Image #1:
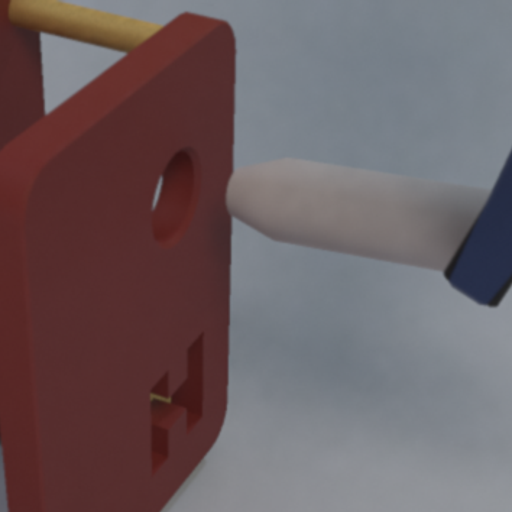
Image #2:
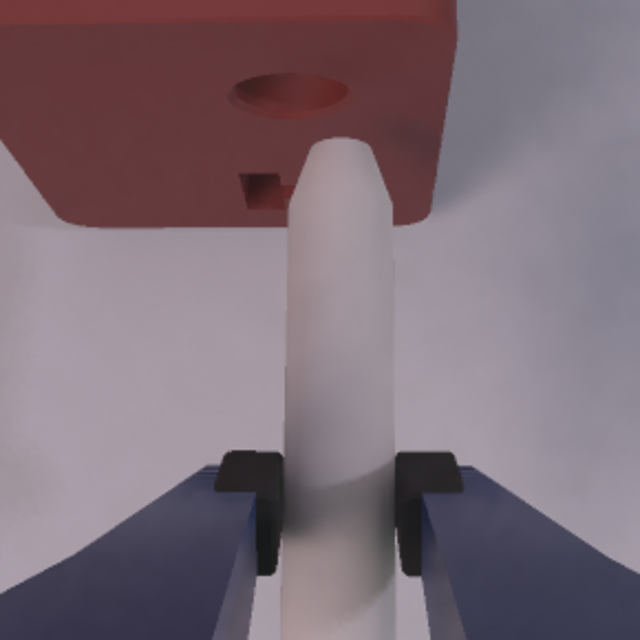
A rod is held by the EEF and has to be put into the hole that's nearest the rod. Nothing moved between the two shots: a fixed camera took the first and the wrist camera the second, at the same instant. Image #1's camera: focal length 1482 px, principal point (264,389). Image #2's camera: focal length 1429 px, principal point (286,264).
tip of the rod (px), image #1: (237,191)
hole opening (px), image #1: (177,198)
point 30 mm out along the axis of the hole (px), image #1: (374,252)
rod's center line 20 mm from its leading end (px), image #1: (367,214)
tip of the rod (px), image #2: (340,151)
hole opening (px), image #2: (291,97)
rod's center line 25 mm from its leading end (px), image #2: (339,360)
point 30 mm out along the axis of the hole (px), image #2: (288,351)
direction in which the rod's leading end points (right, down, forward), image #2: [0.02, -0.94, 0.35]
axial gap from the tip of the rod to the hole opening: 0.0066 m
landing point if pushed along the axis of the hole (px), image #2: (341,97)
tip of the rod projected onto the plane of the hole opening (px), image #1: (196,180)

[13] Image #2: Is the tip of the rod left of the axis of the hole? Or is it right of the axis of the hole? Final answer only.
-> right

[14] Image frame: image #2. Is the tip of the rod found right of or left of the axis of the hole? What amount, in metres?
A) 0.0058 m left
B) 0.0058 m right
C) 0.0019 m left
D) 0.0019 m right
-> B

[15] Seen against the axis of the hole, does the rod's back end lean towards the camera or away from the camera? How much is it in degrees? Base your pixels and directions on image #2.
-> 6° towards
